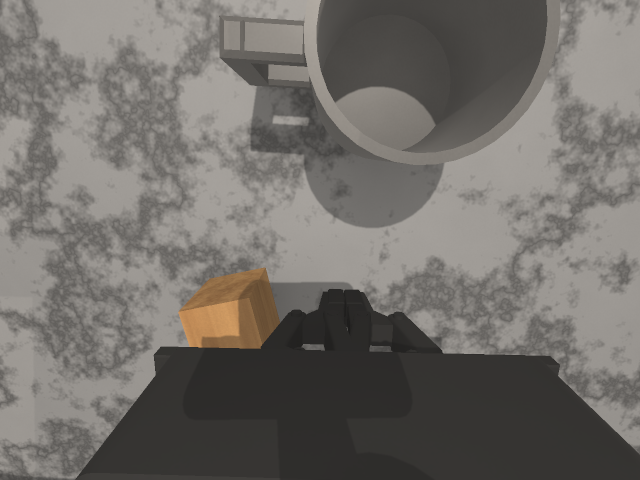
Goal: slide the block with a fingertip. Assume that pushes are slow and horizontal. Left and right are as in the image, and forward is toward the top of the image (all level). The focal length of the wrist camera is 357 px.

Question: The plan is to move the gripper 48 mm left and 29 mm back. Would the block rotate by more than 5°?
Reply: Yes

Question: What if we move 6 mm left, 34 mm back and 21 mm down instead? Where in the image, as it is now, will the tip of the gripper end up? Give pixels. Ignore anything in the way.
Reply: (330, 340)

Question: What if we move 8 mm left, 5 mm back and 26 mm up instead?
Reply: (327, 334)

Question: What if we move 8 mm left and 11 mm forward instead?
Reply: (327, 279)

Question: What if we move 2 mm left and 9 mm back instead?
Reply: (339, 316)
